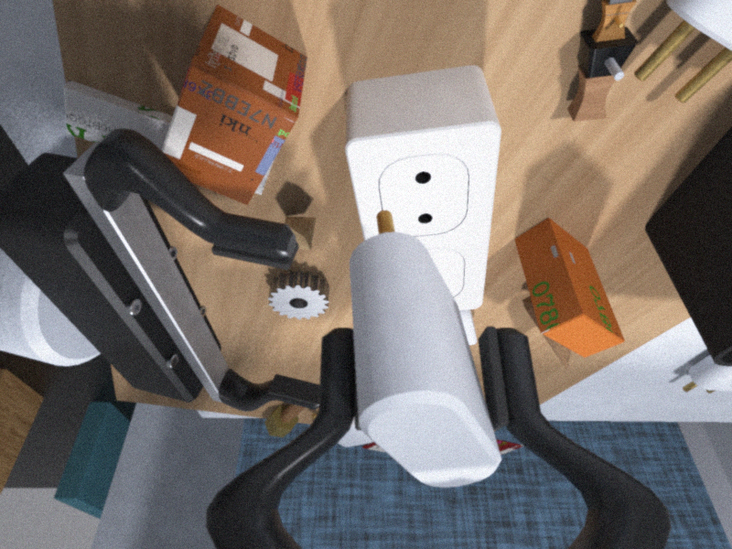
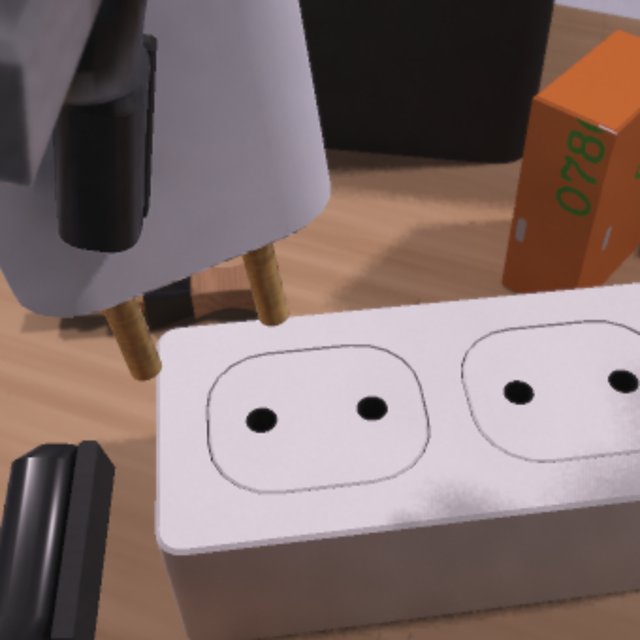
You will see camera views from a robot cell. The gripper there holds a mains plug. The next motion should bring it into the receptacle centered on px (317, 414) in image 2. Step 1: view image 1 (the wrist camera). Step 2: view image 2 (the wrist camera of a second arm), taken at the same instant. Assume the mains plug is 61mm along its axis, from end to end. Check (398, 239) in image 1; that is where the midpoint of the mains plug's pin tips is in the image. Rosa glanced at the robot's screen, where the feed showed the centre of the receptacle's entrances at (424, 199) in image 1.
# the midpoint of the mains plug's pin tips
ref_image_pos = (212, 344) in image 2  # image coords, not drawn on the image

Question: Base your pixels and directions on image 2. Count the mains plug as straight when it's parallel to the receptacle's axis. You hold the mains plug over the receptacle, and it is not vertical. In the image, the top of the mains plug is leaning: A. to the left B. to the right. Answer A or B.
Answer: A
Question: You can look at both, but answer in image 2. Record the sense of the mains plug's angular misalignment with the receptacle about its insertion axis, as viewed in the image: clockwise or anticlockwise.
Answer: anticlockwise
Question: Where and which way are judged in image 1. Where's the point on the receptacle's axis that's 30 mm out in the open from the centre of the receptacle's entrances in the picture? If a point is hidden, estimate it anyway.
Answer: (432, 266)
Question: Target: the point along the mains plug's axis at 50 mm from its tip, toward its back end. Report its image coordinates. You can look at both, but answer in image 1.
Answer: (427, 398)
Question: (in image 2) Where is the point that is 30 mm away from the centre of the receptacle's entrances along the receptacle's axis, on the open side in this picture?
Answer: (311, 291)
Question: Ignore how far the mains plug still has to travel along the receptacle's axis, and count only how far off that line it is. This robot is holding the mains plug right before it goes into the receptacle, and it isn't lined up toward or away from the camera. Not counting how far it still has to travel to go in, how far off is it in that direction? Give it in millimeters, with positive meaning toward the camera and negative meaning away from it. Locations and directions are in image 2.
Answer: +9.2 mm
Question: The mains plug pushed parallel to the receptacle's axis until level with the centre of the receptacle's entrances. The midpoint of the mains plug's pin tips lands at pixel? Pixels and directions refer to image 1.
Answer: (393, 168)
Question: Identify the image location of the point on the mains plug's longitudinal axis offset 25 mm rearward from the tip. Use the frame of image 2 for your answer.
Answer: (164, 198)
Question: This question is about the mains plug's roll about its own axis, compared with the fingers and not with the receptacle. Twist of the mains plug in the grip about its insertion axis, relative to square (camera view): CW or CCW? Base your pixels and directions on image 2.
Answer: CCW
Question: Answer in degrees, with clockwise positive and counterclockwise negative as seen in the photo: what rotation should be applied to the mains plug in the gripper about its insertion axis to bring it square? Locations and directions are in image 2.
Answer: +27°
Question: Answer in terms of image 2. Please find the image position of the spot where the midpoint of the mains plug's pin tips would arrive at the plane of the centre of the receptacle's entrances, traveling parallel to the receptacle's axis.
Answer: (233, 468)
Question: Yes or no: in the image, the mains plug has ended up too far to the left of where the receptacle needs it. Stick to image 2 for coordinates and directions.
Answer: Yes
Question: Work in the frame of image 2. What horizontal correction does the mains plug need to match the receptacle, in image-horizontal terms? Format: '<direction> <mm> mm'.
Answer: right 14.8 mm
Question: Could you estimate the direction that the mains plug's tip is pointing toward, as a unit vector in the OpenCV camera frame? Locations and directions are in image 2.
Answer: [0.12, 0.70, 0.70]
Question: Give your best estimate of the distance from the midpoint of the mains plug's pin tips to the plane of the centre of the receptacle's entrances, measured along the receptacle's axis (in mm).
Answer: 30.7 mm
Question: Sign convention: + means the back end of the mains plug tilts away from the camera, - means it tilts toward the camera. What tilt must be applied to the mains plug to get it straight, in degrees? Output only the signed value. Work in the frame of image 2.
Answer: -5
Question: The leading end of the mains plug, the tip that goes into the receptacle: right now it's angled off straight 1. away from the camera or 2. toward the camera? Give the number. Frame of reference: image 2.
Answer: 2
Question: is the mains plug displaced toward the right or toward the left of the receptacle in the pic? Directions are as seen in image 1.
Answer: toward the left
